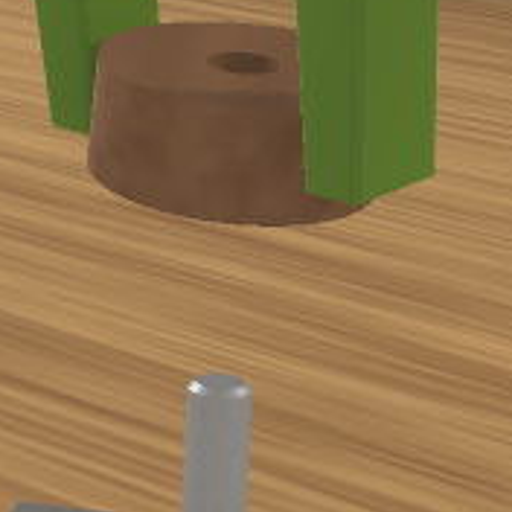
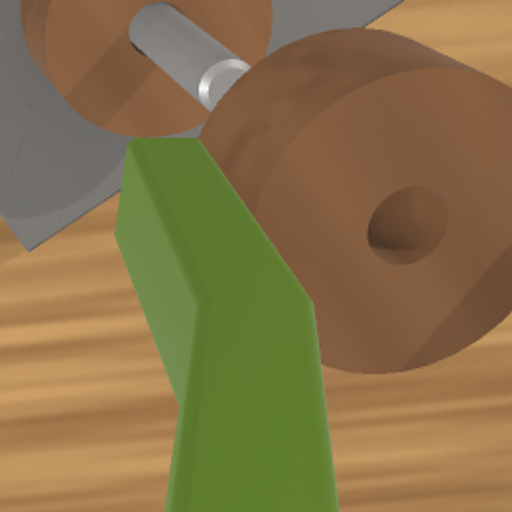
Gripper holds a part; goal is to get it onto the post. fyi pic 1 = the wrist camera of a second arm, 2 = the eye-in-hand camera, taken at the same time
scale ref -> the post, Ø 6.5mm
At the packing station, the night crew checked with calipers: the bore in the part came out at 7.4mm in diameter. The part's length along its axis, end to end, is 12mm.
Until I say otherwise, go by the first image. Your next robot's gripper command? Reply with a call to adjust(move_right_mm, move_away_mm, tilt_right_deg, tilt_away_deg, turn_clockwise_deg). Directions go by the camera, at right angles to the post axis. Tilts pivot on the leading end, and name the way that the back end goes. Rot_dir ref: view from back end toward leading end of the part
adjust(0.0, 0.8, -4, 4, 0)
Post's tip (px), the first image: (220,381)
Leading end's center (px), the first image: (229,176)
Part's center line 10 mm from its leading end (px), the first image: (240,85)
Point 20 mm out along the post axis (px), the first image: (228,201)
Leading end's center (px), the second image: (329,172)
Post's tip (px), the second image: (231,89)
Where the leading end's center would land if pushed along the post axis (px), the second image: (235,95)
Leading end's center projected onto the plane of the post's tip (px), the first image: (219,383)
